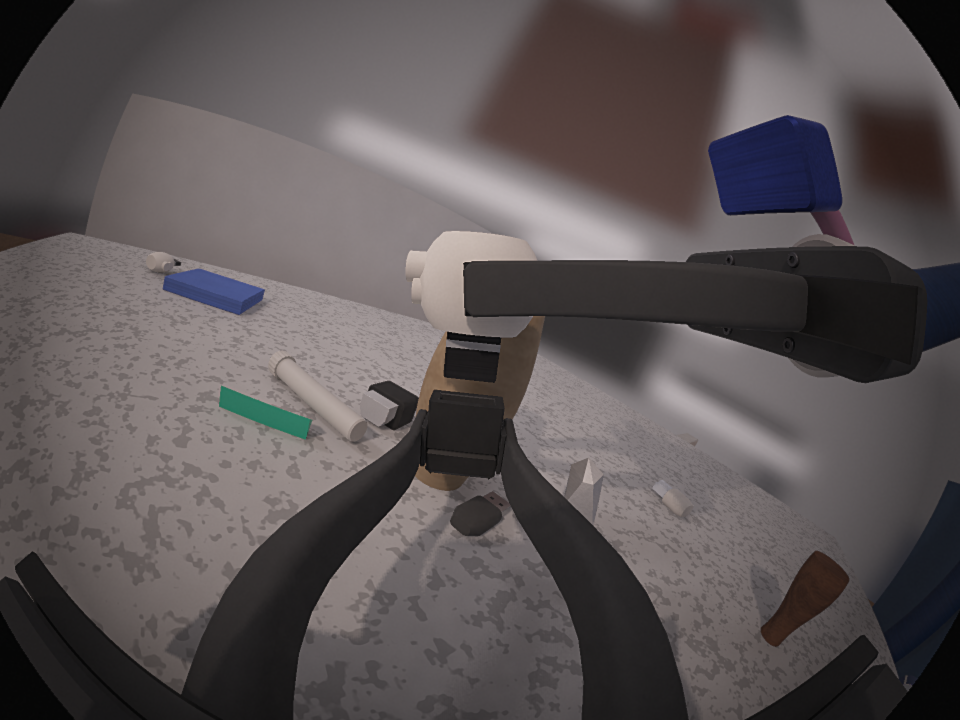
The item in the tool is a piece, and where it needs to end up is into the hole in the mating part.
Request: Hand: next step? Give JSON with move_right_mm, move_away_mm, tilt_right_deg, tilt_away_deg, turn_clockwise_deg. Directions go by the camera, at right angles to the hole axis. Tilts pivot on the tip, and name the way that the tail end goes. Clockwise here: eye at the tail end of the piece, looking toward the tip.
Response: {"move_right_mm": 0.0, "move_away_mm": -0.1, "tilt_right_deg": 0, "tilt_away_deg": 0, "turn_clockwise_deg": 0}
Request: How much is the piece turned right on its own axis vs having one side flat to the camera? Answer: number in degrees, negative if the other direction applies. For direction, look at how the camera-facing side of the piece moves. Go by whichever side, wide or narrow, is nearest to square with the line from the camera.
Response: -0.1
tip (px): (469, 378)
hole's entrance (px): (467, 398)
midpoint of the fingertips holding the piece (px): (466, 288)
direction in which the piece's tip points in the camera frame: [-0.11, 0.97, 0.22]
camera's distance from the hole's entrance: 9.7 cm
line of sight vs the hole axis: 70.3°
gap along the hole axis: 6.2 mm
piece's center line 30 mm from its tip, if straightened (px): (481, 271)
